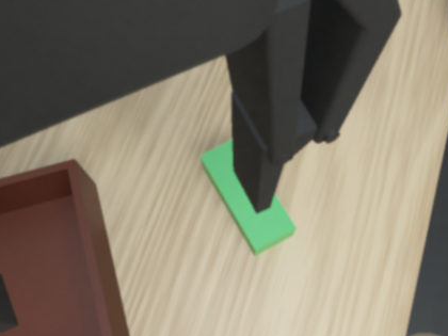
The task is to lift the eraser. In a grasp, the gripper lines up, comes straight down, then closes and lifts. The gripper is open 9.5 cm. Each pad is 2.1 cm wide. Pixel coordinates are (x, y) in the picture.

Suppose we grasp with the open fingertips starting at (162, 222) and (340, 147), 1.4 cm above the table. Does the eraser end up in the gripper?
No.
